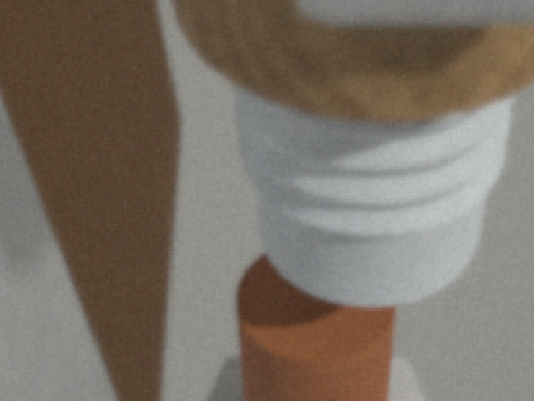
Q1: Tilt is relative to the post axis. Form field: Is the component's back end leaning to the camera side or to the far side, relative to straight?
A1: The back end leans 2.2° to the camera side.
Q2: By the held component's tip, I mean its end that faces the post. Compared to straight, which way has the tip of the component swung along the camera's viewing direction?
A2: Away from the camera
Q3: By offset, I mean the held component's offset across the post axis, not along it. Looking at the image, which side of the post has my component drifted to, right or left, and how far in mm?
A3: Right, 4.9 mm
